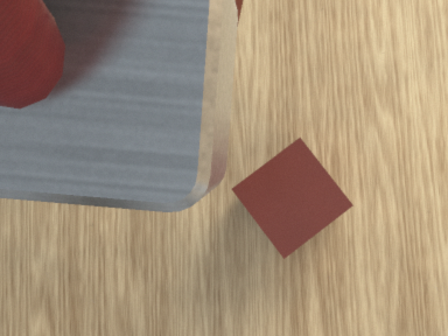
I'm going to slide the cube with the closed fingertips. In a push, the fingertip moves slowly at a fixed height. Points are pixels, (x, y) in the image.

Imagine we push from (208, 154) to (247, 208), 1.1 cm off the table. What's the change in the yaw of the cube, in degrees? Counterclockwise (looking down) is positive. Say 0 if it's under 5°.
24
